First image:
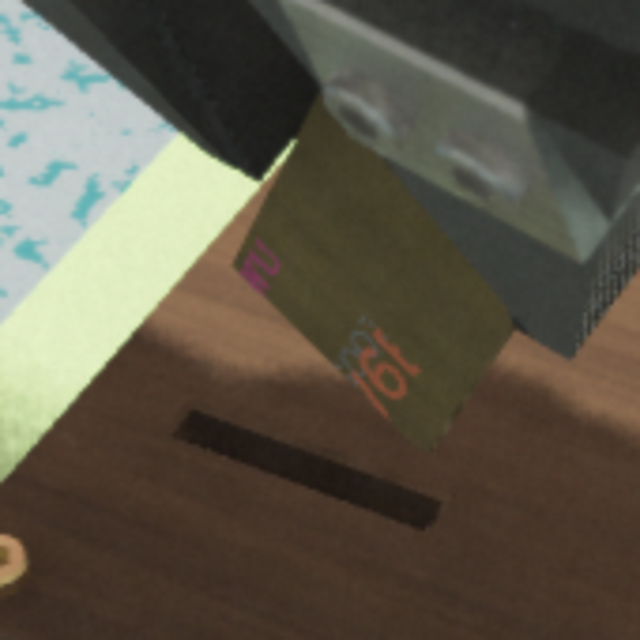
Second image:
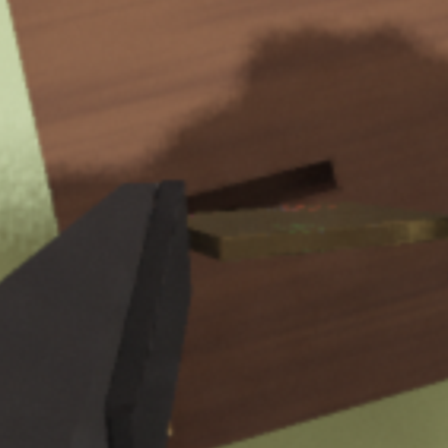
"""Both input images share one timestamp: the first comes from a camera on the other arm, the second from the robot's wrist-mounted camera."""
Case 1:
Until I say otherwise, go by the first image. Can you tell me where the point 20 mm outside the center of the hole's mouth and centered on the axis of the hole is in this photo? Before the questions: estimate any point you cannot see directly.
(306, 296)

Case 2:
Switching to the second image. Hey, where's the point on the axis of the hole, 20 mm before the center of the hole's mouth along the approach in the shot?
(219, 221)

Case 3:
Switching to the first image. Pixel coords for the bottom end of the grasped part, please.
(333, 354)

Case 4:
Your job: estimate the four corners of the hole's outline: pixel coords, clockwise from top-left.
(192, 403), (444, 496), (424, 525), (170, 430)

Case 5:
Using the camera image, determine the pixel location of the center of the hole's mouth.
(305, 463)

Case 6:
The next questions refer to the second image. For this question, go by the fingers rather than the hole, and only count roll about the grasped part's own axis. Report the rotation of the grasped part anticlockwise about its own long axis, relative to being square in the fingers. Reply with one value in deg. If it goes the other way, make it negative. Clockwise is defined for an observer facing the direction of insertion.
1

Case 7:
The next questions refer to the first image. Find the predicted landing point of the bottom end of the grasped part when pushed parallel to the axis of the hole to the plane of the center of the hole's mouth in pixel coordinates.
(331, 482)

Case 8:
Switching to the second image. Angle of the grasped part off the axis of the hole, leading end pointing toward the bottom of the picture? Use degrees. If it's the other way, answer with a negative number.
4

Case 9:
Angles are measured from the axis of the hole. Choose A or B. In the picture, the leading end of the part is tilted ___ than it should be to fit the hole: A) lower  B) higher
A

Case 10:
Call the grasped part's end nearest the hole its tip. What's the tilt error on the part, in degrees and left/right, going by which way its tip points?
21° left

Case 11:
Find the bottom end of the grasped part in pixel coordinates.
(253, 218)

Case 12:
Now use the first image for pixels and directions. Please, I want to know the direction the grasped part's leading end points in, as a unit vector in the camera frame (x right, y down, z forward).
[-0.27, 0.57, 0.77]

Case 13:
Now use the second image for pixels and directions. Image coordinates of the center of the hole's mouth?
(238, 199)

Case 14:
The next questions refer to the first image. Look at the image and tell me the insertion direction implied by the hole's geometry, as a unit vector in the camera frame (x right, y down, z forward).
[0.04, 0.75, 0.66]

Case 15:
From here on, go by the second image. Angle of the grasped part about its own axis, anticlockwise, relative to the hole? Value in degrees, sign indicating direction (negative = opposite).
-13

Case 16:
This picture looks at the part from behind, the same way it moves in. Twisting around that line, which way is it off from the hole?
Clockwise.

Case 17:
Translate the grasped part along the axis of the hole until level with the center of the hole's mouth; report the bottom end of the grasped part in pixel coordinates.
(264, 201)

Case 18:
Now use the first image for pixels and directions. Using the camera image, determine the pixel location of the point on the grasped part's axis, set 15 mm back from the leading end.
(393, 251)

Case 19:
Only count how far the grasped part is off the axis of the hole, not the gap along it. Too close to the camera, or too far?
Too close.

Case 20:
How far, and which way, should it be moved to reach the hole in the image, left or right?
2.4 mm left

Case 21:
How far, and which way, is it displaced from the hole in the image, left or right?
2.4 mm right
